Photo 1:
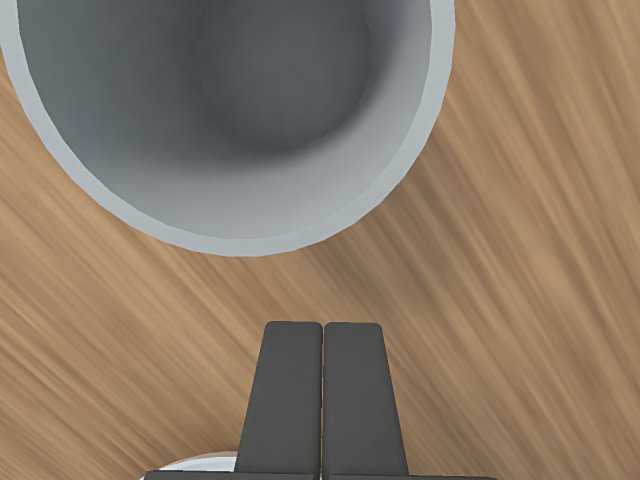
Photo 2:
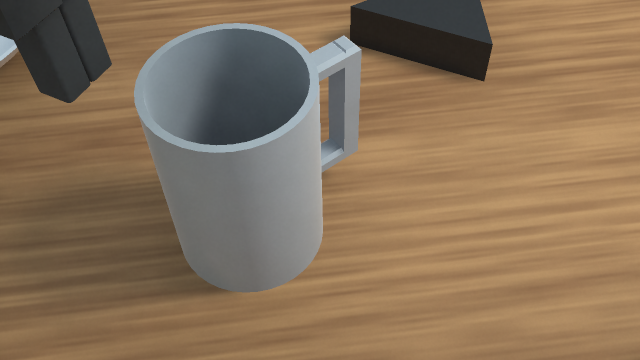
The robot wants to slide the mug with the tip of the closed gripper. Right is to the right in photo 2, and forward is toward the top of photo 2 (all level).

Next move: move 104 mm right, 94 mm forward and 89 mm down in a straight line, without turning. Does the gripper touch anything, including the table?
Yes.
